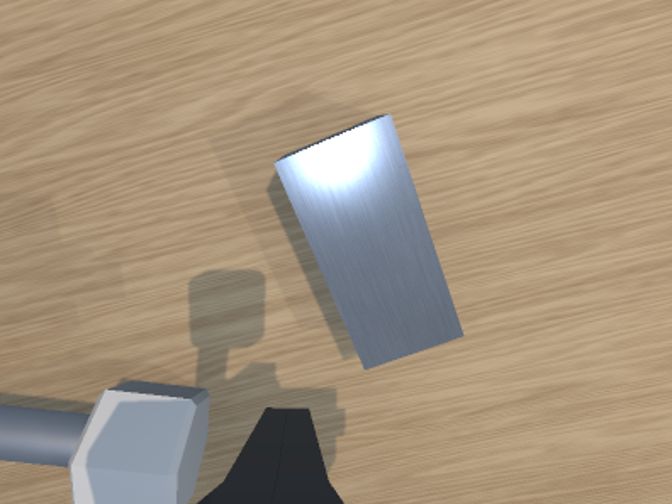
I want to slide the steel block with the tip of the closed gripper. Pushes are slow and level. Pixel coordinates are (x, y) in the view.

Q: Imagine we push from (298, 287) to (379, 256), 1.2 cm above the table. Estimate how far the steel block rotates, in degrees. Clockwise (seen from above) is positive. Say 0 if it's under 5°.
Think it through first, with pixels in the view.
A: In the view, it goes mostly right.
The center of mass is at (371, 243).
The push's line passes below the center of mass.
Pushing right, below the center of mass, turns it counterclockwise.
Answer: -16
